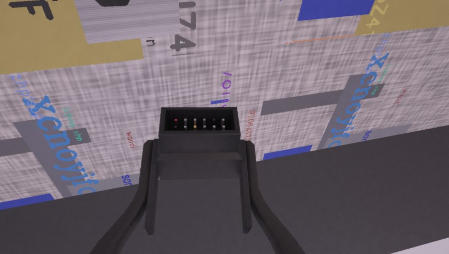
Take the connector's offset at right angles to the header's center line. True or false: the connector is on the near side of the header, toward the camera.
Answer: False
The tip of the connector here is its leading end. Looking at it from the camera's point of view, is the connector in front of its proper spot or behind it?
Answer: behind
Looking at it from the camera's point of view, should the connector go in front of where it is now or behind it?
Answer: front
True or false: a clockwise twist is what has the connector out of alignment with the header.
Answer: False
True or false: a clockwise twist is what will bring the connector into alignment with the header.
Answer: True
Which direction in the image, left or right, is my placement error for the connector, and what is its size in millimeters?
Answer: Left, 15.6 mm
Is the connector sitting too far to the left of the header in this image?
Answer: Yes
